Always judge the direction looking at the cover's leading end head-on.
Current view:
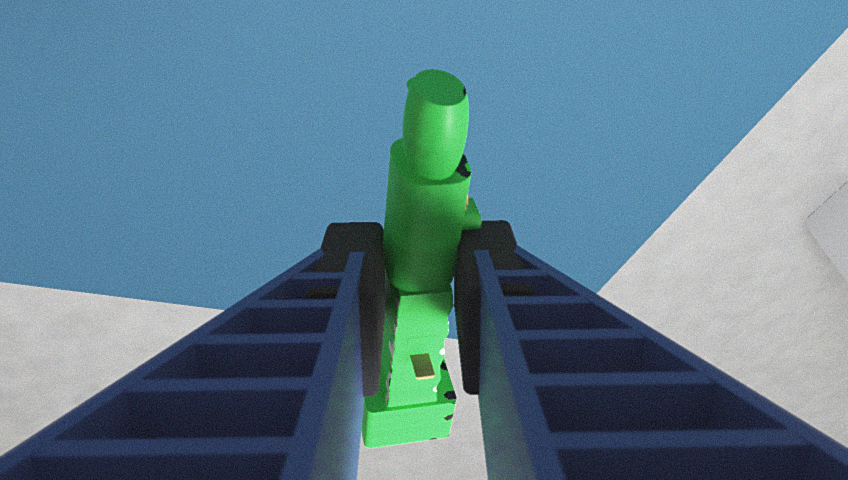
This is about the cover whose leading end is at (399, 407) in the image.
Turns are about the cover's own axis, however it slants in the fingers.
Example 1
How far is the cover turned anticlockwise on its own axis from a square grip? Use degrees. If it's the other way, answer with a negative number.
-12
